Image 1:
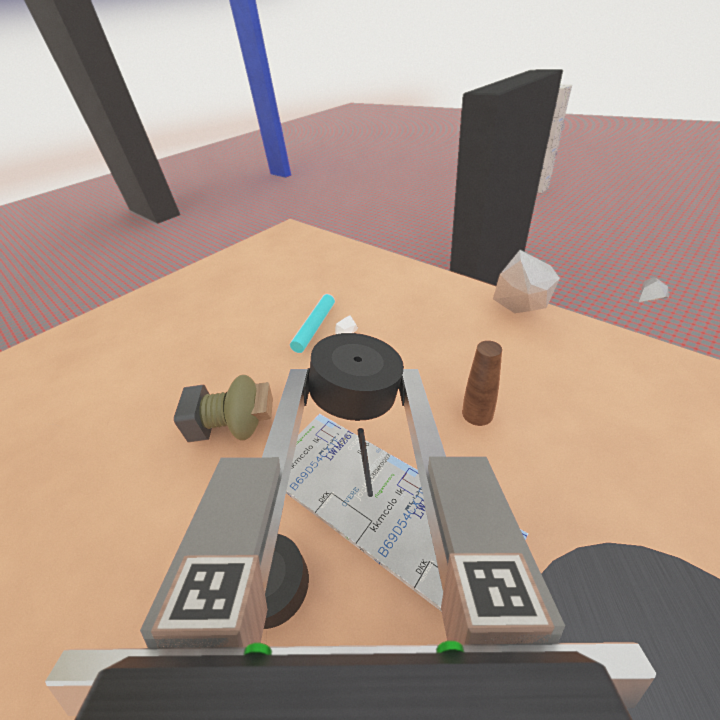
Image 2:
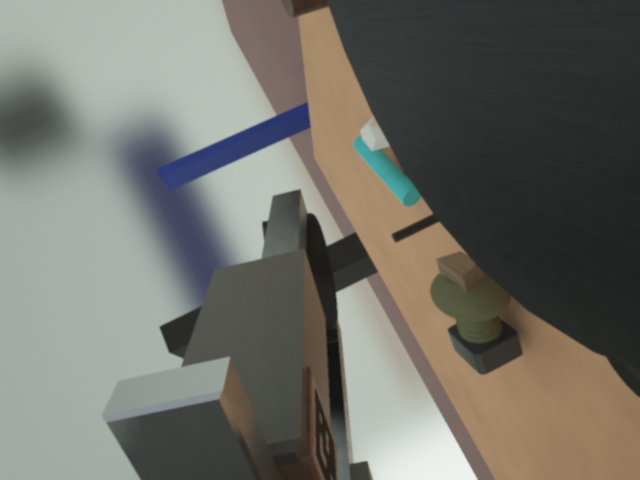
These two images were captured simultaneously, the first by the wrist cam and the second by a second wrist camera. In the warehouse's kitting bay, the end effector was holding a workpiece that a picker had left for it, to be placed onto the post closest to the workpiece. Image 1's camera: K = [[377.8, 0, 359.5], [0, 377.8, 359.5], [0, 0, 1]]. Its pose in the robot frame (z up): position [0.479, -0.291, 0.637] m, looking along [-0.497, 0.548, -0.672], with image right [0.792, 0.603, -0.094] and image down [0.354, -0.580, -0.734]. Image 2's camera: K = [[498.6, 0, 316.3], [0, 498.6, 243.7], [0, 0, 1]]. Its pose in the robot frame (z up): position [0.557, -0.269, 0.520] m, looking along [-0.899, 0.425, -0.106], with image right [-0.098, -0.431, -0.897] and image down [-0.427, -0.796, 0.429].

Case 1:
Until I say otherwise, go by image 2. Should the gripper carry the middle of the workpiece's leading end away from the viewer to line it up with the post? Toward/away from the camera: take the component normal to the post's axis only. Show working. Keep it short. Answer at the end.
Image 2: leading end at (323, 270), post at (394, 238)
Image 1: leading end at (352, 389), post at (360, 430)
Let g be the gap along the axis, d the offset away from image 2's camera, and s the offset downward in image 2
s ≈ -0.8 mm
In image 2 it looks 28.0 mm out along the axis: 0.97 g + 0.25 d = 28.0
In image 1 it looks 20.2 mm out along the axis: 0.61 g + 0.73 d - 0.32 s = 20.2
Solving: g = 27.8 mm, d = 4.1 mm
=> No
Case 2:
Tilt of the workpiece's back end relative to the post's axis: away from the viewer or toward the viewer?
Toward
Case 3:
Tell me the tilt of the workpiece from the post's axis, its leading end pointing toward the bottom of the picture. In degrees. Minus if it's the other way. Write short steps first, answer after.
Leading end at (323, 270)
10 mm back along its center line: (296, 275)
If it were straight, that would be at (298, 282)
The difference has a component of 6.9 px toward the top of the picture
At about 2.75 px/mm, that's 6.9 / 2.75 = 2.5 mm
Its back end leans asin(2.5 / 10) = 14° that way, so its leading end points toward the bottom of the picture
=> +14
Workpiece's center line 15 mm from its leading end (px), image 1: (356, 365)
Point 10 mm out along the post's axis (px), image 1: (358, 418)
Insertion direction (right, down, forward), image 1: [0.09, 0.73, 0.67]
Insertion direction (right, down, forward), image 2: [0.90, -0.43, 0.11]
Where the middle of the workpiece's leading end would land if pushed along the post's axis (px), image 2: (390, 237)
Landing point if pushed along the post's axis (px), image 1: (357, 424)
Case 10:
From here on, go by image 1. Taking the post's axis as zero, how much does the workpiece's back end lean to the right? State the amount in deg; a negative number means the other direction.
+14
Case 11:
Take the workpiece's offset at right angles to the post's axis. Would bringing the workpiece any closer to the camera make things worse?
No
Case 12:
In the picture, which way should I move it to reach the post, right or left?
right
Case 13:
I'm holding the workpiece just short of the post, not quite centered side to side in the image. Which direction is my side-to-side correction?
Rightward.
